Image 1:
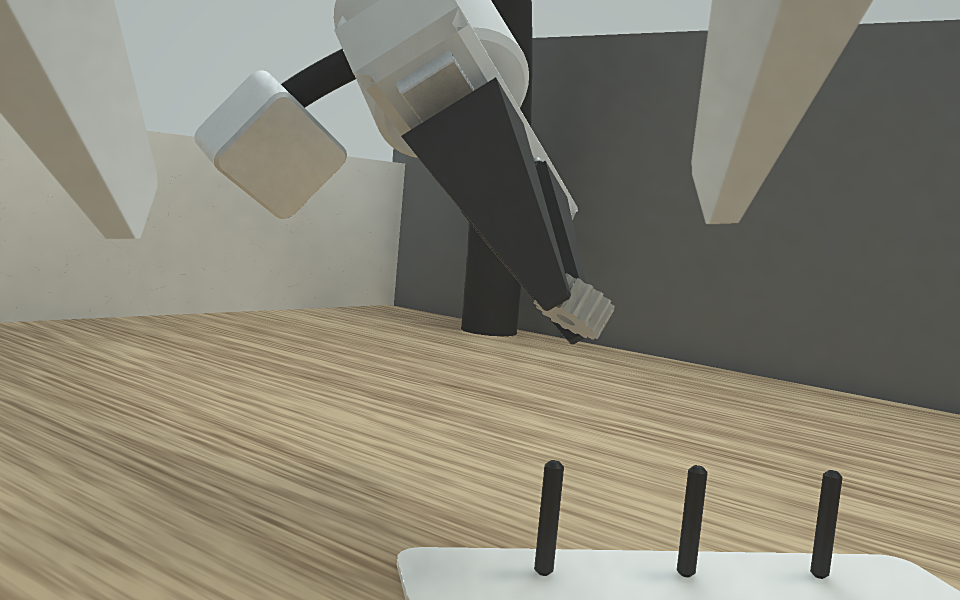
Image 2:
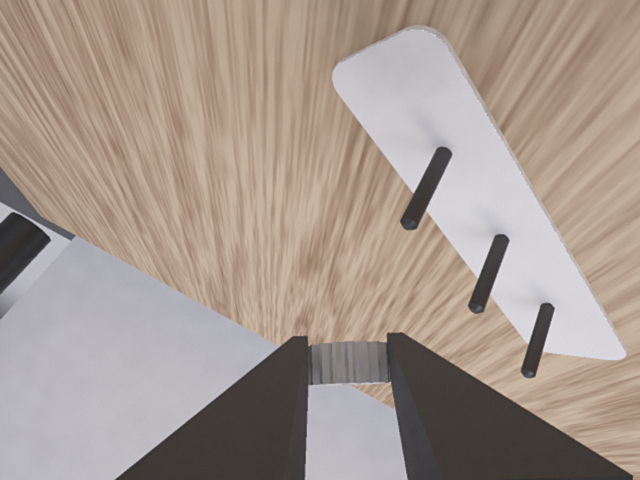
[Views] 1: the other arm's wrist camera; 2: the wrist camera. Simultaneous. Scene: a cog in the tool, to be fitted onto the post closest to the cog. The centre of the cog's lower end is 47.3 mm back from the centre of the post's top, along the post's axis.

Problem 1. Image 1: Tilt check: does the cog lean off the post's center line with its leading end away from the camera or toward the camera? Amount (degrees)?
Toward, 21°
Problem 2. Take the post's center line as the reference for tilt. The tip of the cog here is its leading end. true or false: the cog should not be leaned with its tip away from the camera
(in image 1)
false
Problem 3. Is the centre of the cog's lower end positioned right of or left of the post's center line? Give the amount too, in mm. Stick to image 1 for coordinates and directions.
Left, 1.1 mm
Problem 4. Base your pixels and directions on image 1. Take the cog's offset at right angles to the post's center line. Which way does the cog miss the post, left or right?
left
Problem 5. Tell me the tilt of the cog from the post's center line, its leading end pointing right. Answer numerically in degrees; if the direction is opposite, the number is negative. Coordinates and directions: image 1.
-24
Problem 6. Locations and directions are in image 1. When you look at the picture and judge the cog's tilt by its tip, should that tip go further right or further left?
The tip should go further right.
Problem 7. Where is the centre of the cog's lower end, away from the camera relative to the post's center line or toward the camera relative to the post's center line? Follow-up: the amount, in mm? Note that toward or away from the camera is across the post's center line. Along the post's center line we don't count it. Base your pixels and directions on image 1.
Away, 0.5 mm
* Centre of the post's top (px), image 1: (554, 461)
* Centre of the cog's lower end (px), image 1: (565, 319)
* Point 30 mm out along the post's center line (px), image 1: (563, 372)
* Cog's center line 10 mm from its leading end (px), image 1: (580, 294)
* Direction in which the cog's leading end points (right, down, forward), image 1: [-0.51, 0.84, -0.20]
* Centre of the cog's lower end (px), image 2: (347, 345)
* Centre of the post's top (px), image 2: (407, 227)
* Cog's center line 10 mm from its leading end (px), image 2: (349, 380)
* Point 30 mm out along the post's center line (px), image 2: (371, 299)
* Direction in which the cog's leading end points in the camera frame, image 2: [-0.03, -0.95, 0.31]
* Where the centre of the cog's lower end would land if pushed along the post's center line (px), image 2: (407, 225)
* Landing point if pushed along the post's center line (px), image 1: (551, 460)
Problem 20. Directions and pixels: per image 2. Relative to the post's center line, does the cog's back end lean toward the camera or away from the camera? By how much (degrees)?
Away, 11°
